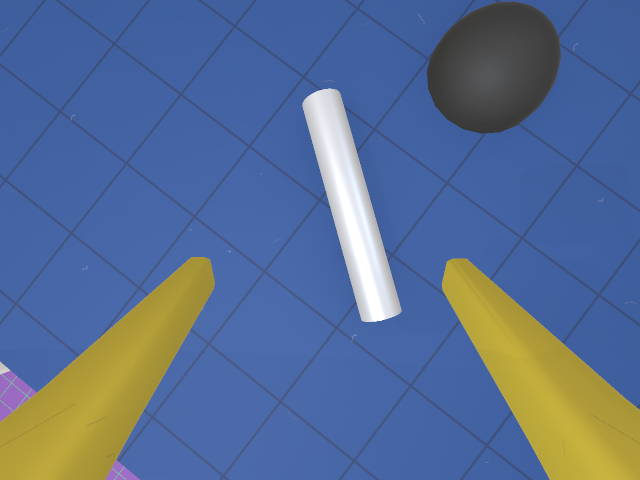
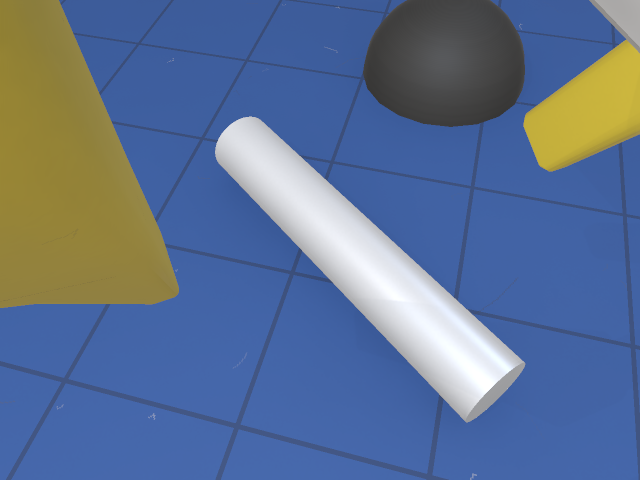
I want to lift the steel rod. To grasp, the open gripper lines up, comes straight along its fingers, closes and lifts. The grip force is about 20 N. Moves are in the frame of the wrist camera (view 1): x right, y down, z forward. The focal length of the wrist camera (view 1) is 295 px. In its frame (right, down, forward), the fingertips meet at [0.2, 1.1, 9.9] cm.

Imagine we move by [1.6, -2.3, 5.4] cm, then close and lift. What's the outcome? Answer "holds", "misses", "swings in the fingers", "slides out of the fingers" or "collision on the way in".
slides out of the fingers

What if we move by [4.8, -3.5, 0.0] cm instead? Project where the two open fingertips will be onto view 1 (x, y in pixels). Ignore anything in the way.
[353, 170] and [587, 169]

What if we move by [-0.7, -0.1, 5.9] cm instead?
[239, 258] and [384, 259]

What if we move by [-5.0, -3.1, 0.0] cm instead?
[65, 181] and [293, 181]

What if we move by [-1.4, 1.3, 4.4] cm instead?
[216, 289] and [376, 290]

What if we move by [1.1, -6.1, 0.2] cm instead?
[246, 96] and [474, 94]

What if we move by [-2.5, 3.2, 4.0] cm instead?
[189, 329] and [354, 331]

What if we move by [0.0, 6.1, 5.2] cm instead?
[249, 377] and [400, 380]
